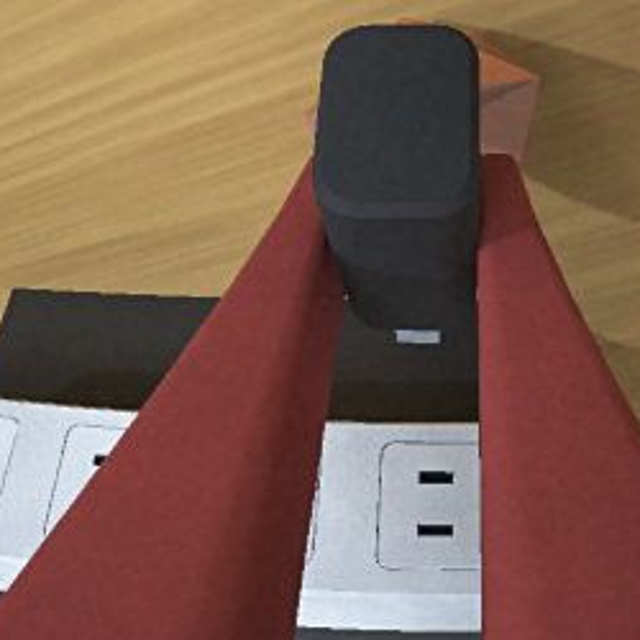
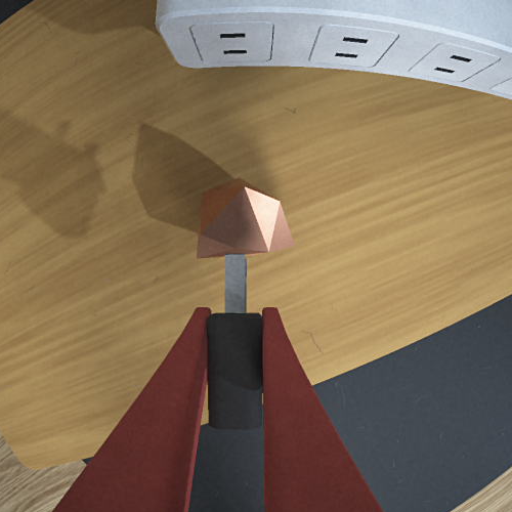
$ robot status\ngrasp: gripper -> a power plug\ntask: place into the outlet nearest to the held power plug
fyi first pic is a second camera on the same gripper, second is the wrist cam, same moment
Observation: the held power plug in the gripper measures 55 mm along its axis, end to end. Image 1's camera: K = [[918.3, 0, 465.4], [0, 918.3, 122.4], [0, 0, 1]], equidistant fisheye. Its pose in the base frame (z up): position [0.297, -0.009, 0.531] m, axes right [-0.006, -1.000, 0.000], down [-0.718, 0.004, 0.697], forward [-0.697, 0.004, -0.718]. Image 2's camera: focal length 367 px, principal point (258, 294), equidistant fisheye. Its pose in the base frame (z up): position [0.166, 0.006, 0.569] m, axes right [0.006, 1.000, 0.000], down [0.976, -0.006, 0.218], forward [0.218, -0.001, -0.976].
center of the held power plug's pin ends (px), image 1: (419, 300)
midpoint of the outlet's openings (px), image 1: (435, 503)
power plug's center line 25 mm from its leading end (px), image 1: (411, 232)
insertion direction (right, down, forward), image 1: [0.01, 0.72, 0.70]
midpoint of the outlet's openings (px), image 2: (233, 44)
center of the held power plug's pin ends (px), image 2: (236, 256)
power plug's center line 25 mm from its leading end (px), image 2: (236, 333)
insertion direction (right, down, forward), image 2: [-0.01, -0.98, -0.22]
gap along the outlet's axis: 70.8 mm
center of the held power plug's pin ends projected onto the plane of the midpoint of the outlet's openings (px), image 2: (235, 50)
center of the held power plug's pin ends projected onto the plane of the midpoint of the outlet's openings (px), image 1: (434, 481)
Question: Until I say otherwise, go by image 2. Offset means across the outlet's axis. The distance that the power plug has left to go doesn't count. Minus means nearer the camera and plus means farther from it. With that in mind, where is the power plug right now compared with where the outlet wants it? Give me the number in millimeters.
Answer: +5.4 mm
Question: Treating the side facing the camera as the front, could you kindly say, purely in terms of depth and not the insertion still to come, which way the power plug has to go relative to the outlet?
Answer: Toward the front
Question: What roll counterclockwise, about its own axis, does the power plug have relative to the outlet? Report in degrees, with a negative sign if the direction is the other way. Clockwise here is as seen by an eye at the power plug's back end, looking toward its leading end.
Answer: 0
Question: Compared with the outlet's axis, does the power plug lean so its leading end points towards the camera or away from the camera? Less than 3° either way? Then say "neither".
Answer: away
